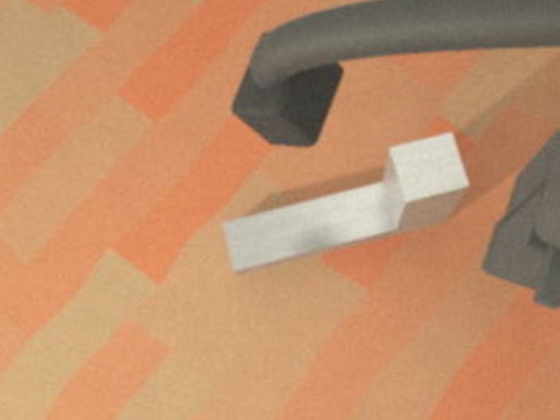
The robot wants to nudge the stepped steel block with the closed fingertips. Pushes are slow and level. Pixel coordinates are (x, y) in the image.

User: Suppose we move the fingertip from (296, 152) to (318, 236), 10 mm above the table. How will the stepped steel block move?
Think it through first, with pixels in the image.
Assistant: In the image, it goes mostly down.
The center of mass is at (373, 205). Projected to the push's height, it's at (372, 212).
The push's line passes left of the center of mass.
Pushing down, left of the center of mass, turns it counterclockwise.
Answer: It slides, and turns counterclockwise by about 30° (seen from above).
